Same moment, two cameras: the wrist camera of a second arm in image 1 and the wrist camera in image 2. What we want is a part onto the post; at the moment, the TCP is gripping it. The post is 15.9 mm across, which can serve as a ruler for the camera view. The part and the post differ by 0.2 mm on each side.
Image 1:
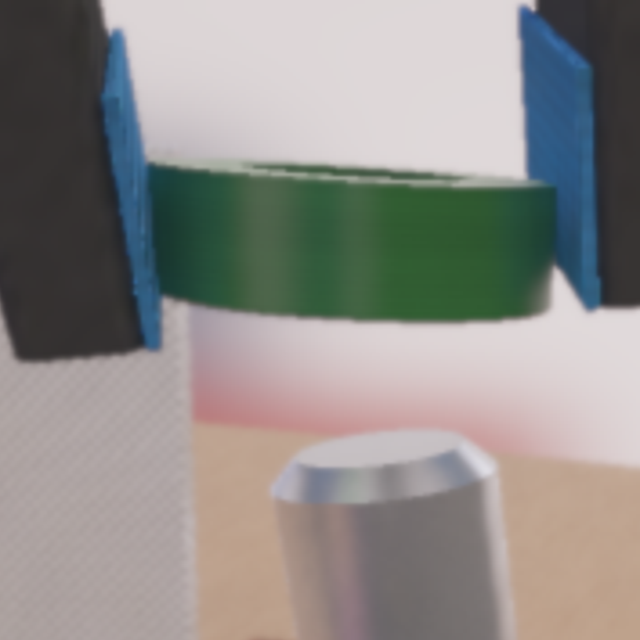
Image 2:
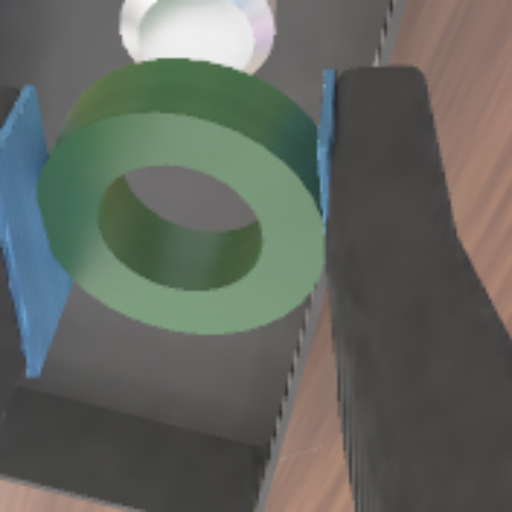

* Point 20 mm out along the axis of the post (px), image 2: (179, 164)
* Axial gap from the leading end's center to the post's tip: 9 mm
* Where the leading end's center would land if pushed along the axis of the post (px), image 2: (206, 117)
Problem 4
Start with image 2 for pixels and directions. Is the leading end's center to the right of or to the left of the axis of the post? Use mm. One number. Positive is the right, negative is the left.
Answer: +2
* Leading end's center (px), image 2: (199, 171)
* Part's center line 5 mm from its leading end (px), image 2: (188, 204)
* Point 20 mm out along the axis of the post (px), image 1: (336, 144)
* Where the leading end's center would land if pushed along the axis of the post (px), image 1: (374, 422)
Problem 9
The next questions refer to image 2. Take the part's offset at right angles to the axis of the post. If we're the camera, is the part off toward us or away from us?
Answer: away from us
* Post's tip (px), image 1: (380, 447)
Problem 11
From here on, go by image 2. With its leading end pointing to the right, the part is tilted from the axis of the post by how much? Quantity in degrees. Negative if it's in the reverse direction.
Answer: +8
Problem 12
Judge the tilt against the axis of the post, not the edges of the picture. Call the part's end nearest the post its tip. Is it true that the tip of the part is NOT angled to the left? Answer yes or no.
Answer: yes
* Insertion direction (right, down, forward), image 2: [0.00, -0.62, 0.79]
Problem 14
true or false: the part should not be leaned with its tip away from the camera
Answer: false
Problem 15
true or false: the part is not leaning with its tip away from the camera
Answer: true
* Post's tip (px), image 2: (195, 39)
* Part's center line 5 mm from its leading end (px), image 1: (356, 228)
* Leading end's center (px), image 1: (356, 299)
